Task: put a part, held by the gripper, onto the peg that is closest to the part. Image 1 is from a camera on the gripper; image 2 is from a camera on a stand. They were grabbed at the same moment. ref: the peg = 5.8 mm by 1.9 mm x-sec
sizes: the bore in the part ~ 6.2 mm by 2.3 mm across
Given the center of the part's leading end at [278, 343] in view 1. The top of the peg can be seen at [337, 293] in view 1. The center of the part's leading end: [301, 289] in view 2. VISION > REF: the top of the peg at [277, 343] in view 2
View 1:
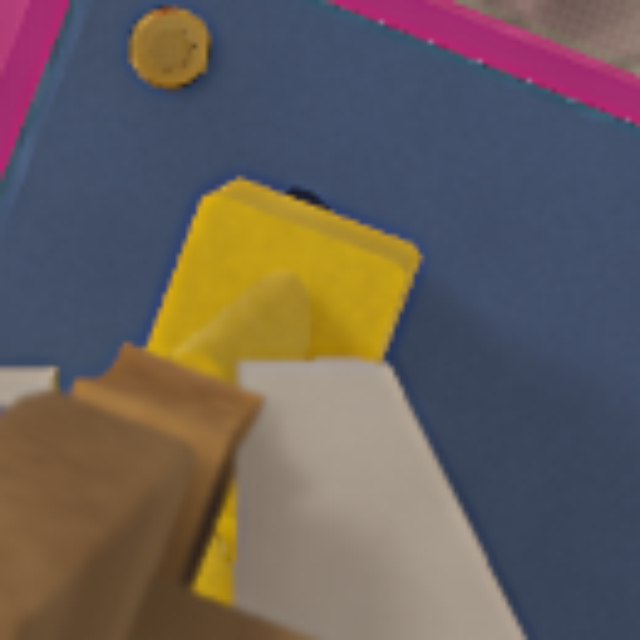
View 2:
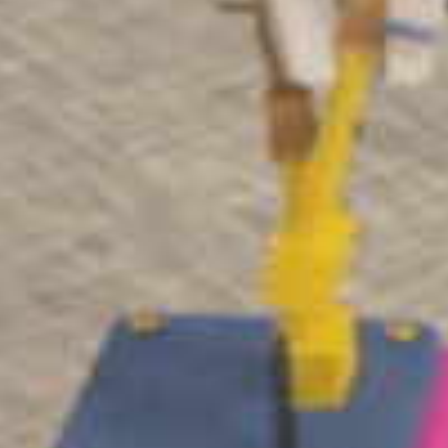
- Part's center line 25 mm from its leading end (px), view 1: [207, 418]
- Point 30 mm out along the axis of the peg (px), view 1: [447, 416]
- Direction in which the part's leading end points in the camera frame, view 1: [0.09, -0.15, 0.98]
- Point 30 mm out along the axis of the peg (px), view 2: [260, 150]
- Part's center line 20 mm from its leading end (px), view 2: [328, 163]
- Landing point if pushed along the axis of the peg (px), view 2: [305, 335]
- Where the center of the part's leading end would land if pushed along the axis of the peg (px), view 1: [258, 316]

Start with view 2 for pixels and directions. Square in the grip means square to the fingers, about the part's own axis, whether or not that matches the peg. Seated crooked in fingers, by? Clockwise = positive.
+22.2°

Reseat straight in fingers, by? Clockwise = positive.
-22.2°

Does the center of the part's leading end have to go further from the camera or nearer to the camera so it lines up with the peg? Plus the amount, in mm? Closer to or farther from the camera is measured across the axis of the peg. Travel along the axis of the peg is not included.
1.6 mm nearer

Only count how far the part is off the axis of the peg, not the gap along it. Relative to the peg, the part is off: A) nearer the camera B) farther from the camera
B

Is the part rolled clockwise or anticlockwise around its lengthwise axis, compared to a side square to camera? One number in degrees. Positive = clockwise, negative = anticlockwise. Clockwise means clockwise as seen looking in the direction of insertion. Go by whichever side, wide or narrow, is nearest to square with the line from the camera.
3.4

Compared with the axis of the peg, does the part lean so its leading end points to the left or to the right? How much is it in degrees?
15.0 degrees left

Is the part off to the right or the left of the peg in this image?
The right

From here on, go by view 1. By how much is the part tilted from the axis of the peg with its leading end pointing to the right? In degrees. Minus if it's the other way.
14.6
